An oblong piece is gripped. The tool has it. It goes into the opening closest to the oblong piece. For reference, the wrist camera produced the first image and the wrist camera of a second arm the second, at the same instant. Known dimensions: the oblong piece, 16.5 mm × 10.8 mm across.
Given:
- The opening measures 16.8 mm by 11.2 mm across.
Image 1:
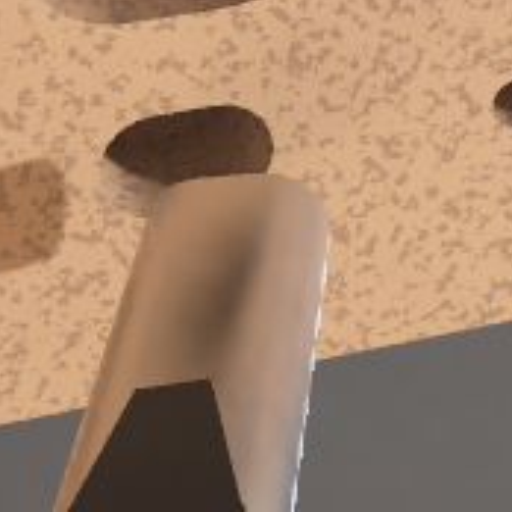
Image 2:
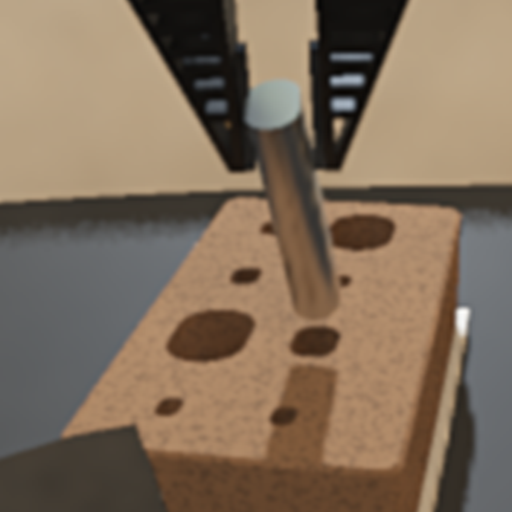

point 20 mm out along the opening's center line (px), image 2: [312, 262]
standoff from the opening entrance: 11.2 mm
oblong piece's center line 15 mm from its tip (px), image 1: [213, 334]
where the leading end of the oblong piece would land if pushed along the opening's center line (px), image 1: [207, 160]
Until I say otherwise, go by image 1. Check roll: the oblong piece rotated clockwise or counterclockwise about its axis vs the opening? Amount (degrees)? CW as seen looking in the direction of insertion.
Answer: counterclockwise, 8 deg
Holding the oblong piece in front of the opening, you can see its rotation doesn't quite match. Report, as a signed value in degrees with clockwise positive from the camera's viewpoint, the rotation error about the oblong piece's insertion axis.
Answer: -8 degrees
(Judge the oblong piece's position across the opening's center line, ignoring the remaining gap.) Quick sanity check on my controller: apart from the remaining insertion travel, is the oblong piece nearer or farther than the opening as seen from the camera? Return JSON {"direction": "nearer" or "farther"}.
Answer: {"direction": "farther"}
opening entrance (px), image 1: [187, 162]
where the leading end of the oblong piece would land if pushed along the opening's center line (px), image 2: [317, 337]
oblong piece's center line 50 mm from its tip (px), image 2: [277, 124]
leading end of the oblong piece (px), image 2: [316, 294]
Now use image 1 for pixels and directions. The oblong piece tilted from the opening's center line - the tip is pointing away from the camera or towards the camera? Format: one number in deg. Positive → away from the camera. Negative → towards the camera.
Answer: 10
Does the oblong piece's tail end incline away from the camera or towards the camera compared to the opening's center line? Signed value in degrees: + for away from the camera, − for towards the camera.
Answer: -10
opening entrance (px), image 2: [315, 341]
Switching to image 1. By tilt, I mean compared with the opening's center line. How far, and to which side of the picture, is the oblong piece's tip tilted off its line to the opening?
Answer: 20° to the right
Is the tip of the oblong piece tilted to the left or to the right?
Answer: The tip is tilted to the right.
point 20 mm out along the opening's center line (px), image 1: [241, 293]
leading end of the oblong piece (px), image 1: [237, 230]
